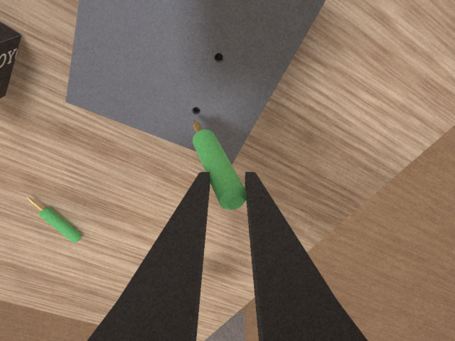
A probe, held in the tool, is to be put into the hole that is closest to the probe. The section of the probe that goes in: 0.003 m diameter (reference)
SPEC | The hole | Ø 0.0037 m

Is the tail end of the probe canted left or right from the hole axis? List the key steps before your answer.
Leading end at (194, 120)
50 mm back along its center line: (230, 192)
If it were straight, that would be at (178, 191)
The difference has a component of 51.3 px right
At about 3.14 px/mm, that's 51.3 / 3.14 = 16.3 mm
Its tail end leans asin(16.3 / 50) = 19° that way, so its leading end points left
=> right
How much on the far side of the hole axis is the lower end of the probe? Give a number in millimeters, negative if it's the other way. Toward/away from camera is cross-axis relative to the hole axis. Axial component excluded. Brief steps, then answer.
Leading end at (194, 120), hole at (196, 111)
Gap along the axis ≈ 10.0 mm
Pushed straight in, it lands at (196, 110)
Its miss has a component of 0.2 px closer to the camera
Scale that way ≈ 1.91 px/mm
Offset = 0.2 / 1.91 = 0.1 mm
=> -0.1
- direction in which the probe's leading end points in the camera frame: [-0.32, -0.60, 0.73]
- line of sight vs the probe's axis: 31°
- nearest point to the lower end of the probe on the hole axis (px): (194, 120)
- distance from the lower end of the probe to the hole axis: 0.2 mm
